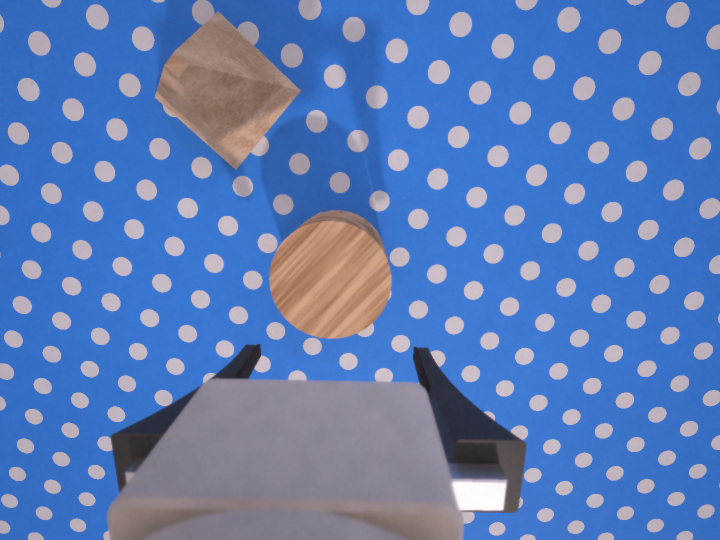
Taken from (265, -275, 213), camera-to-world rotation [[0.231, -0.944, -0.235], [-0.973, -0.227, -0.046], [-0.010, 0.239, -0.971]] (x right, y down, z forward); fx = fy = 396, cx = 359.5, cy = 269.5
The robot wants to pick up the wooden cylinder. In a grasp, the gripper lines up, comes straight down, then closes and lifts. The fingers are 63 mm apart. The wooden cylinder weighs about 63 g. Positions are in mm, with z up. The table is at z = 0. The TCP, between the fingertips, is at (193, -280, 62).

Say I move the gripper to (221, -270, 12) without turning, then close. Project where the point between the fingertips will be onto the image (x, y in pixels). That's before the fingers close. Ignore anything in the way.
(334, 256)

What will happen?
It's held firmly, and lifts cleanly.

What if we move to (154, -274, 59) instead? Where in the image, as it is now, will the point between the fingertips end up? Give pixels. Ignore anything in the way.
(304, 423)

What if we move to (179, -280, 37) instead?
(332, 354)

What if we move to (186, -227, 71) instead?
(199, 346)

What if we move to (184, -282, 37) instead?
(338, 346)
